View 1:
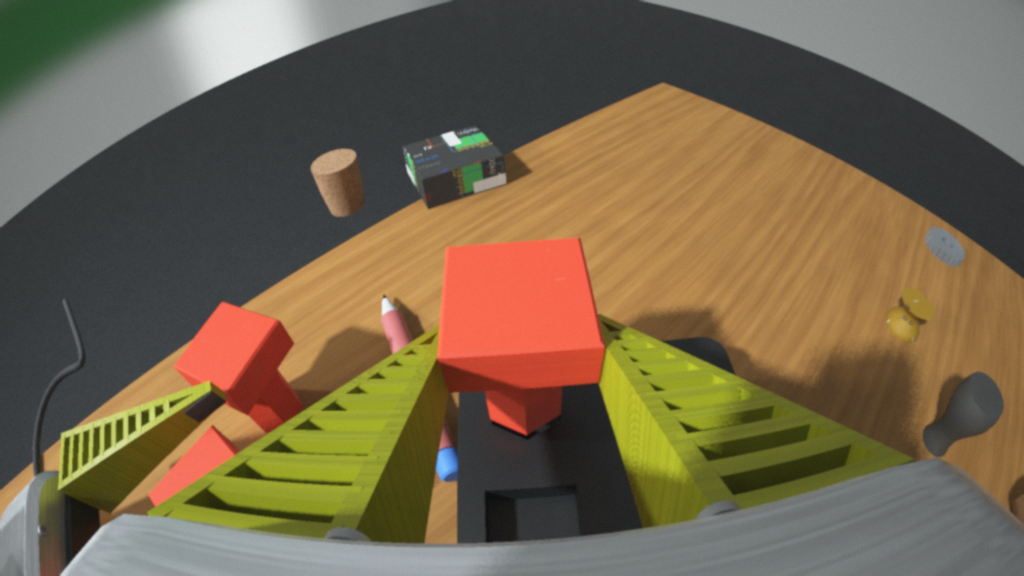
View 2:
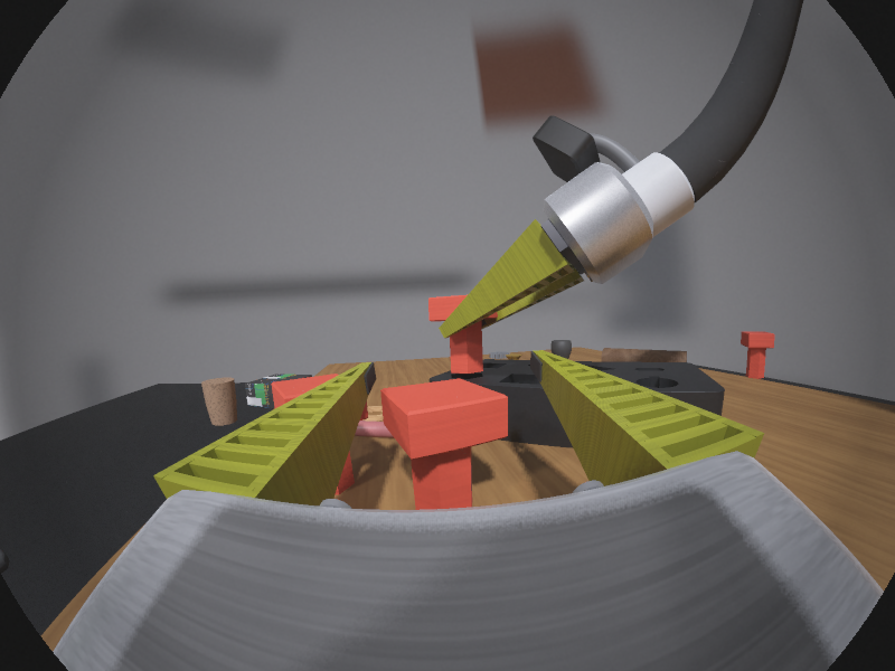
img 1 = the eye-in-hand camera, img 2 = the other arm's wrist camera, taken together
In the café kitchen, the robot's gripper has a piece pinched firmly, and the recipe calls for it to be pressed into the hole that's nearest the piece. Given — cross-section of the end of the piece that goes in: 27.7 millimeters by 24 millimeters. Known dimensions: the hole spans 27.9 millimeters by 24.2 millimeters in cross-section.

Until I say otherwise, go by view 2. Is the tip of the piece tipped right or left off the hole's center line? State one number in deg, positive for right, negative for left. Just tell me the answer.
0

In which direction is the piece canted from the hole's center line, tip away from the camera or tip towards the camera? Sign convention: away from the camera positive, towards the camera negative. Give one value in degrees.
0

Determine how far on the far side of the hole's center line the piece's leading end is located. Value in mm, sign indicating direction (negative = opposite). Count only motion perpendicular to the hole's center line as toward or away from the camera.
-0.1
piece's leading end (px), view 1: [524, 399]
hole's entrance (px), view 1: [525, 405]
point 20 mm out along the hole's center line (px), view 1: [522, 375]
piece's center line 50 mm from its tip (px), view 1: [517, 305]
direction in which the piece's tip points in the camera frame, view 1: [0.06, 0.69, 0.72]
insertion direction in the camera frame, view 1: [0.06, 0.69, 0.73]
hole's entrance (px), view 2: [466, 375]
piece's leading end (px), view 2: [466, 370]
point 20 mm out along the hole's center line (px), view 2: [466, 349]
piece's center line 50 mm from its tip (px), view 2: [464, 305]
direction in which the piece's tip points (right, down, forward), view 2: [0.04, 1.00, 0.07]
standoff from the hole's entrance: 4.0 mm
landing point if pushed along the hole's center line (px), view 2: [466, 375]
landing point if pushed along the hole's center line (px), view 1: [524, 405]

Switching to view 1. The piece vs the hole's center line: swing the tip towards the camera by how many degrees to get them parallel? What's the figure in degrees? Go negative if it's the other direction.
0
